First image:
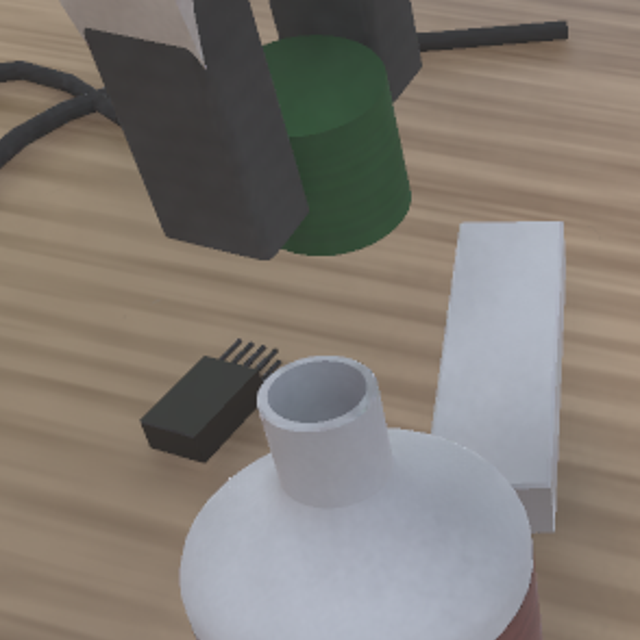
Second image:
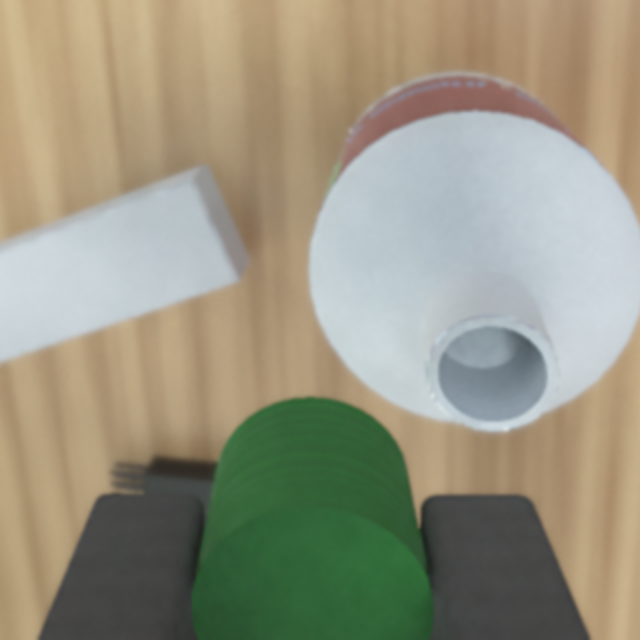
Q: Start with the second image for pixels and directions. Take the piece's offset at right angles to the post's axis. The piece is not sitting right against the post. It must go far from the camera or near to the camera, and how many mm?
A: Near to the camera, by 4 mm.

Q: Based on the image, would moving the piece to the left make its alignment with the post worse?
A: Yes

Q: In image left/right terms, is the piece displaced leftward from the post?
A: Yes

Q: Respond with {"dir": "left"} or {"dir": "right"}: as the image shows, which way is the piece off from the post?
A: {"dir": "left"}

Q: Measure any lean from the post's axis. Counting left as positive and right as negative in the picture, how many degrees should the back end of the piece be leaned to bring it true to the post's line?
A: 7°

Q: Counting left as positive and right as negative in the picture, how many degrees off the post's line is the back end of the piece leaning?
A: -7°

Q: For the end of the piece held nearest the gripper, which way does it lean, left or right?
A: right
